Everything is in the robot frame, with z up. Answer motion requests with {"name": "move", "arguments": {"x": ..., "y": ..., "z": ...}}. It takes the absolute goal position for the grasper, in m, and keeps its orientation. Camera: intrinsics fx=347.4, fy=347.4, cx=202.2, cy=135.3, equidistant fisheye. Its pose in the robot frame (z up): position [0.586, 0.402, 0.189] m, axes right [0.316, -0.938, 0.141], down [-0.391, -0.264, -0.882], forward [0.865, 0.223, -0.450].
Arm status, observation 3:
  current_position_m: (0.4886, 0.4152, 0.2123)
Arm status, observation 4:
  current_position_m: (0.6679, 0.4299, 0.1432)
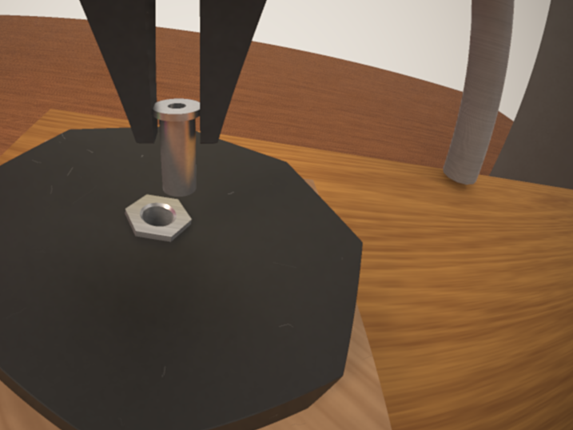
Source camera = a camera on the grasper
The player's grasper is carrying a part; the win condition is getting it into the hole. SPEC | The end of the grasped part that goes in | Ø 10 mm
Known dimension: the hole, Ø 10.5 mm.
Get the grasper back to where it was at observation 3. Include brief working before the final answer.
Now at (0.6679, 0.4299, 0.1432)
Move by (-0.1793, -0.0147, 0.0691)
x: 0.6679 - 0.1793 = 0.4886
y: 0.4299 - 0.0147 = 0.4152
z: 0.1432 + 0.0691 = 0.2123
Answer: {"name": "move", "arguments": {"x": 0.4886, "y": 0.4152, "z": 0.2123}}
